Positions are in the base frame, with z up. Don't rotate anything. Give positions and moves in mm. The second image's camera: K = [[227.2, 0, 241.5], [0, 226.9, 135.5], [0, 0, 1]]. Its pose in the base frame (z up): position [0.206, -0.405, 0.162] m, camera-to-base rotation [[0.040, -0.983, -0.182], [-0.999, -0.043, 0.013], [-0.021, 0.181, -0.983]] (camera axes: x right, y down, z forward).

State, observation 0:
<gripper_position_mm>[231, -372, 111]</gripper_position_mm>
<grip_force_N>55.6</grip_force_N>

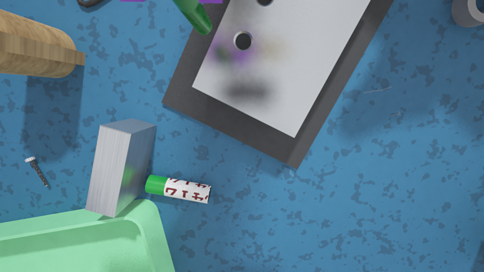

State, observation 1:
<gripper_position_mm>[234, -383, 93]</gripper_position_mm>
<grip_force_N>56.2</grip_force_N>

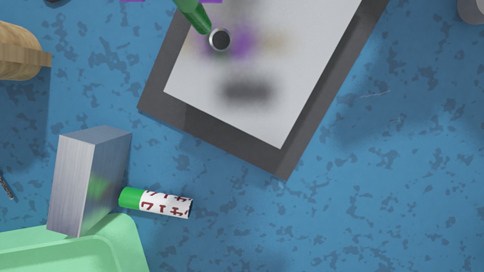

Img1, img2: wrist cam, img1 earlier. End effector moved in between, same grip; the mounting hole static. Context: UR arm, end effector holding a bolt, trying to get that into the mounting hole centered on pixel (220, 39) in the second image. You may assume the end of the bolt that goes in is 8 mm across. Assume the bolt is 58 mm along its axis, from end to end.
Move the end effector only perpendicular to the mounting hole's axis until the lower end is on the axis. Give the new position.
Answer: [231, -390, 93]
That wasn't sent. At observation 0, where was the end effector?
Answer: [231, -372, 111]
